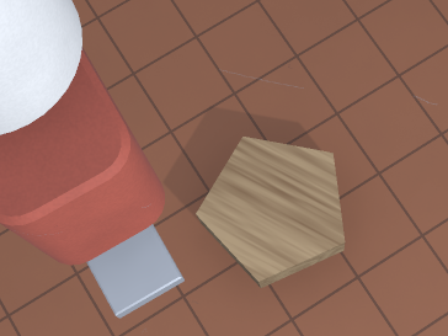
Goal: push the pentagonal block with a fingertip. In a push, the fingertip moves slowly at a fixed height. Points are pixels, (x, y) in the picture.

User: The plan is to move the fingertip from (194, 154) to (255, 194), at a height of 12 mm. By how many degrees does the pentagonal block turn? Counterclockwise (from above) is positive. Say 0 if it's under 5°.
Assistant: 0
